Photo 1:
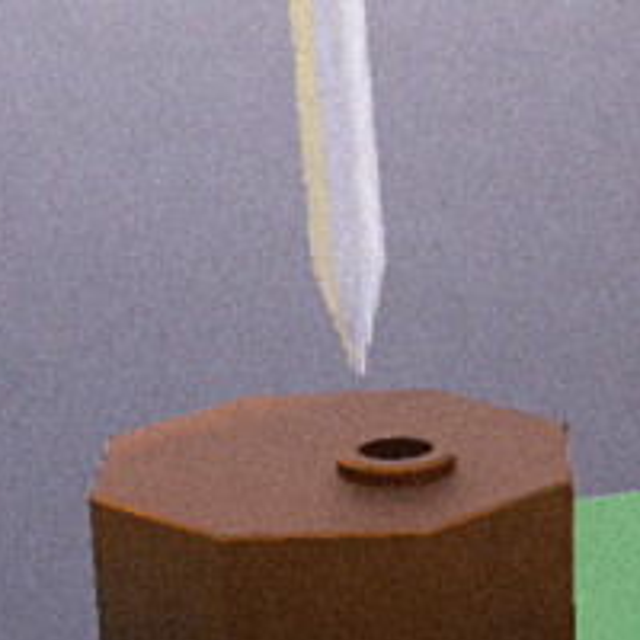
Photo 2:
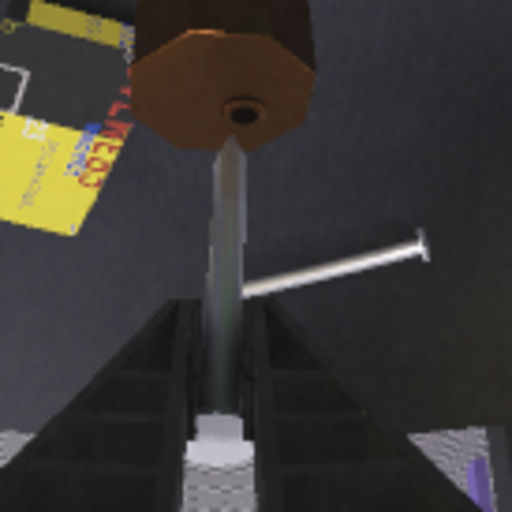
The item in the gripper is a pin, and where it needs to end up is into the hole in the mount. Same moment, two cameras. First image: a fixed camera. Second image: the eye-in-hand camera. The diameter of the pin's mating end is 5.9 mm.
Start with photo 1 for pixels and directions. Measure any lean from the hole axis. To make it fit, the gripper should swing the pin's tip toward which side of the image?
Left
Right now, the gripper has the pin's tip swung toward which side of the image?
Right
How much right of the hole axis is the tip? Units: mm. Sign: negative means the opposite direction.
-2.7
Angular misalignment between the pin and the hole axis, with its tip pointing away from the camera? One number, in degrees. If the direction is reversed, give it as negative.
-17
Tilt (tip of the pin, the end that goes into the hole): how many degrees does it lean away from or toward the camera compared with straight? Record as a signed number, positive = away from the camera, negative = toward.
-17°
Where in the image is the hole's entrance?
(395, 448)
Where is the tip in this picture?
(358, 373)
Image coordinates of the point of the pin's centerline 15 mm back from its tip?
(342, 182)
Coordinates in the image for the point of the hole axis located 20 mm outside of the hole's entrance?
(386, 199)
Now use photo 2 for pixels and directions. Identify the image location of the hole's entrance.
(243, 116)
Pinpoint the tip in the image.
(231, 135)
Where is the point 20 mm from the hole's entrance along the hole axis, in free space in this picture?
(245, 192)
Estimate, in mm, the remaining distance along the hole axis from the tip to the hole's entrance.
6.1 mm
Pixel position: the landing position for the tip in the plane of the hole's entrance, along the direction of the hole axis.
(231, 113)
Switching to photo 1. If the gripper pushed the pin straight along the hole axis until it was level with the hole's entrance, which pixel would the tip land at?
(362, 447)
